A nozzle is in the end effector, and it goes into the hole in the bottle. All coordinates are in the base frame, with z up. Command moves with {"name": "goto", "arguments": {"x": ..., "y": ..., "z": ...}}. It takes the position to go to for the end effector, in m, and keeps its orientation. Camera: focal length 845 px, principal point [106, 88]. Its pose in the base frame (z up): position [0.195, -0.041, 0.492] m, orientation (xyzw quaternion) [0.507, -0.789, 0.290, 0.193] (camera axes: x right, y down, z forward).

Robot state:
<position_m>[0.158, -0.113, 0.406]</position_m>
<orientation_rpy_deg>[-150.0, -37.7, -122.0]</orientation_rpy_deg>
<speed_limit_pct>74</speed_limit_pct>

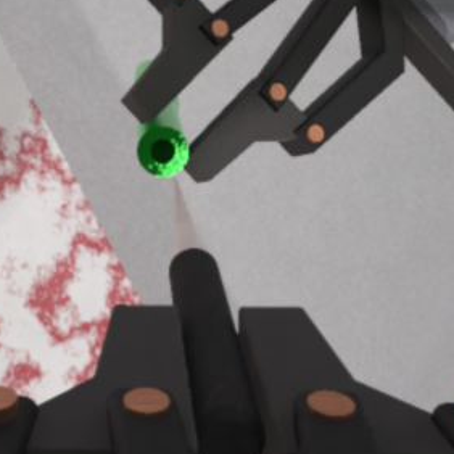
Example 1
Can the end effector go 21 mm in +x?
{"name": "goto", "arguments": {"x": 0.179, "y": -0.113, "z": 0.406}}
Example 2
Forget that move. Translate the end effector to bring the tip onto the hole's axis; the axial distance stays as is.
{"name": "goto", "arguments": {"x": 0.161, "y": -0.112, "z": 0.405}}
